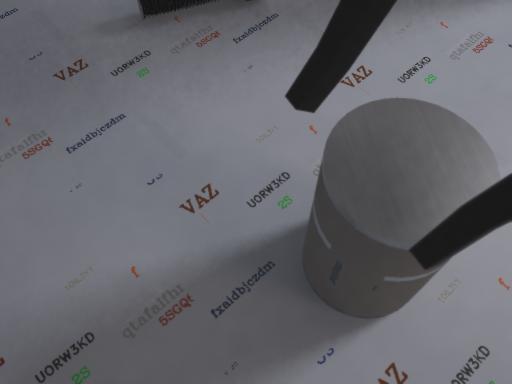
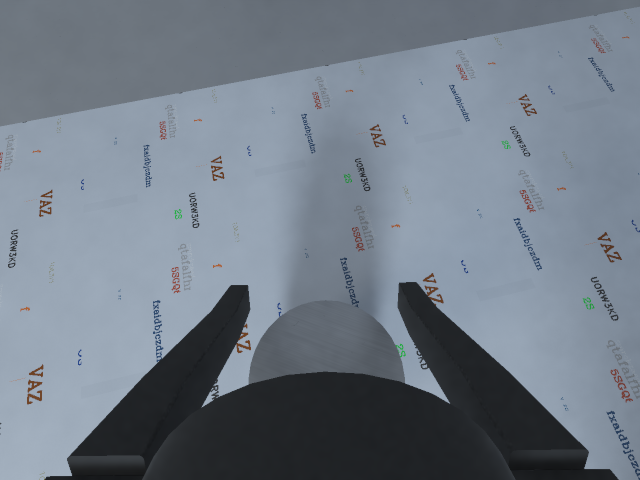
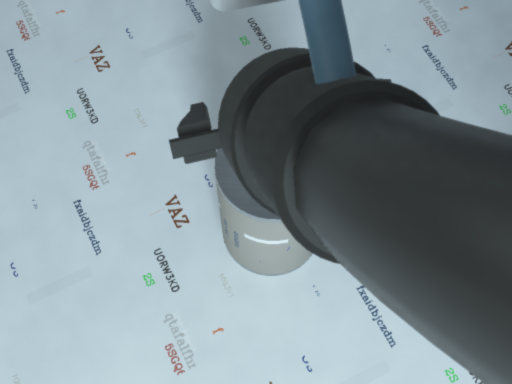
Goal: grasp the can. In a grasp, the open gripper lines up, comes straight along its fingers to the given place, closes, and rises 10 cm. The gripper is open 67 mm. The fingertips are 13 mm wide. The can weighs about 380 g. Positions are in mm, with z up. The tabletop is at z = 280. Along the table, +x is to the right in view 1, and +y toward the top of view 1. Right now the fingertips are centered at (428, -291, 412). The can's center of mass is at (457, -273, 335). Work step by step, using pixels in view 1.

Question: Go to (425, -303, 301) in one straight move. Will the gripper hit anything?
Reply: Path of the gripper's tip: (356, 173) to (316, 297)
Height above the table: 132 mm to 21 mm
After 33 mm, a finger hits the can at (329, 135).
Answer: Yes
